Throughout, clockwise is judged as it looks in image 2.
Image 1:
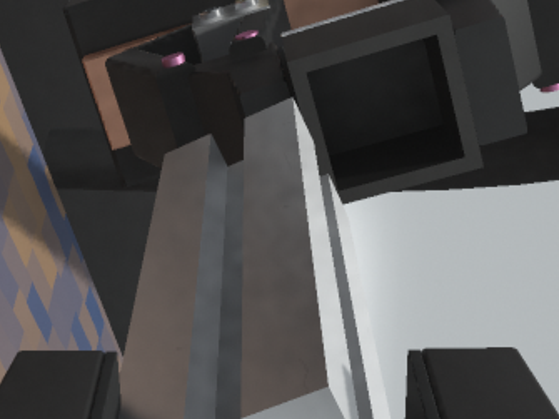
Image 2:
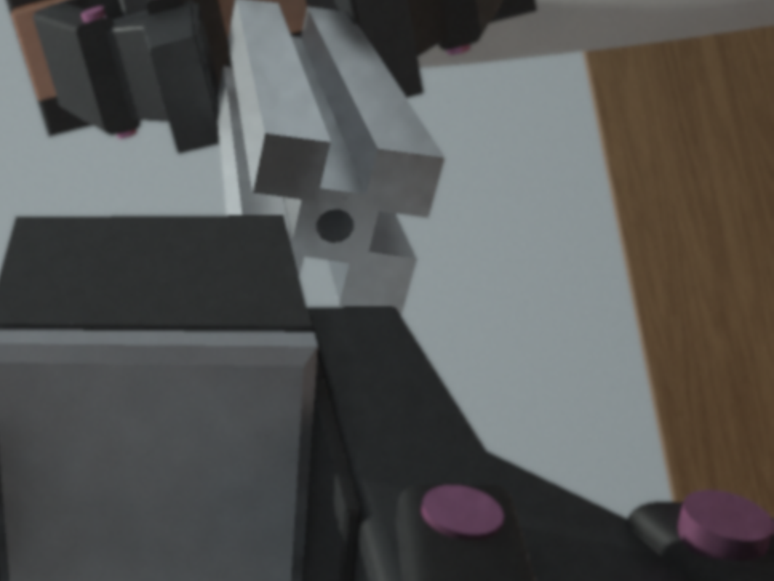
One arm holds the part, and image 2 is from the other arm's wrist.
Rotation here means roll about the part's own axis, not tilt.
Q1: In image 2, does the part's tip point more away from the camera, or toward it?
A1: Toward
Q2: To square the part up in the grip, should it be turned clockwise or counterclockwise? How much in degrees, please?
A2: 23° counterclockwise
